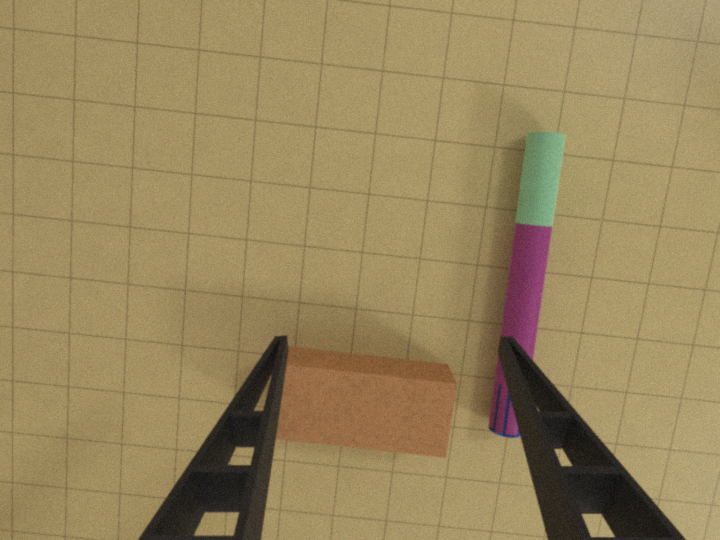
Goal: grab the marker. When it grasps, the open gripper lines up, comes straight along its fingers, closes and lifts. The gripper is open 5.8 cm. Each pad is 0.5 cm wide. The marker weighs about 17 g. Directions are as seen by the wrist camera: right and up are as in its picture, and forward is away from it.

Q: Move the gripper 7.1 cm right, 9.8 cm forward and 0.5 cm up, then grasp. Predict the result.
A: It's held firmly, and lifts cleanly.

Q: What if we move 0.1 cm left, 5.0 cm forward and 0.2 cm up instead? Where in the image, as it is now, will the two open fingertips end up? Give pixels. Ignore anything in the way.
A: (304, 318) and (459, 318)

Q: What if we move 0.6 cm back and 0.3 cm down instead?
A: (284, 358) and (505, 358)
